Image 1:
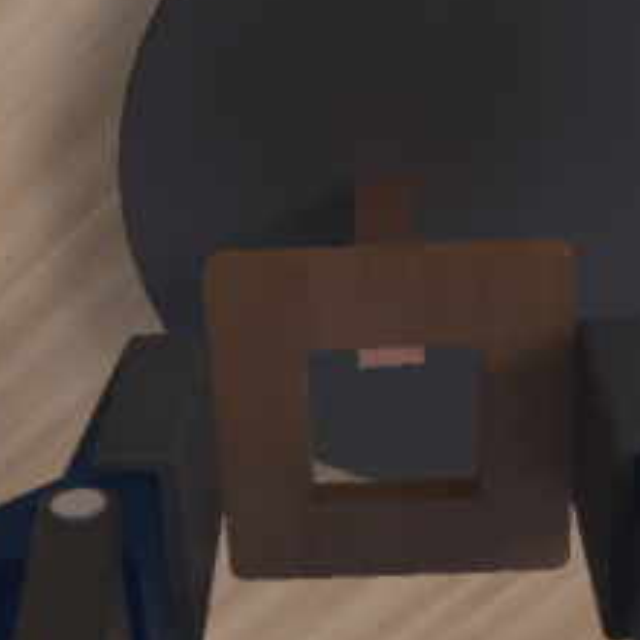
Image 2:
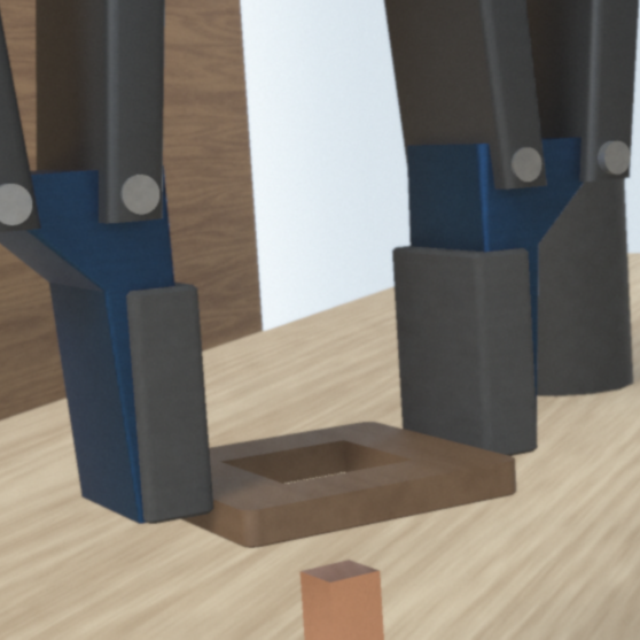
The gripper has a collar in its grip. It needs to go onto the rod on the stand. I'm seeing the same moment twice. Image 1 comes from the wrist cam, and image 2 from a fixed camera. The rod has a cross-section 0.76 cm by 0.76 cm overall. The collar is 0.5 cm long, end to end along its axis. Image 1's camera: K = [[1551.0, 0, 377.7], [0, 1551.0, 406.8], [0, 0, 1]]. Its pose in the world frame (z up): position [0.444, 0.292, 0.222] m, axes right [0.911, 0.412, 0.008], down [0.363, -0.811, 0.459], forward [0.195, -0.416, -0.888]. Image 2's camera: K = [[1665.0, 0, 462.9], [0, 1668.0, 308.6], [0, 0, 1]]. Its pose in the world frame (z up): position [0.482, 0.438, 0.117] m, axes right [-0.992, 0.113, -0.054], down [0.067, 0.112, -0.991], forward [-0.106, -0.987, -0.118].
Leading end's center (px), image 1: (394, 407)
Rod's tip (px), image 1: (389, 335)
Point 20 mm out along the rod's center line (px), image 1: (392, 415)
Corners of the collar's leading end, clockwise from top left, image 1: (204, 250), (572, 237), (565, 548), (233, 560)
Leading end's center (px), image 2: (317, 494)
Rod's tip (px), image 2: (339, 570)
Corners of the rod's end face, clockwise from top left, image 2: (299, 571), (349, 559), (380, 570), (330, 582)
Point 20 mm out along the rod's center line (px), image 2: (330, 420)
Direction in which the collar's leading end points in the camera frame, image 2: [0.05, 0.99, 0.12]
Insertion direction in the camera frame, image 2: [0.05, 0.99, 0.12]
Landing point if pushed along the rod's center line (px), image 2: (322, 564)
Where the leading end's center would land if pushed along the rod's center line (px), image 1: (392, 369)
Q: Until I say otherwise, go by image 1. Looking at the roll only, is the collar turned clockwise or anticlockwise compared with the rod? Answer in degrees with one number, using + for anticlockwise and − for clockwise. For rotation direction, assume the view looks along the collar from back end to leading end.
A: -3
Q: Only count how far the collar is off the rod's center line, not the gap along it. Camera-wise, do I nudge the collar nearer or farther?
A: nearer
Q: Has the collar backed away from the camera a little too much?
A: Yes
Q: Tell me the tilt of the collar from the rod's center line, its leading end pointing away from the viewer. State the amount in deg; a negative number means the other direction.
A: 0
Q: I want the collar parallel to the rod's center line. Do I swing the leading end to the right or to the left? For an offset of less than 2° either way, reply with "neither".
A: neither
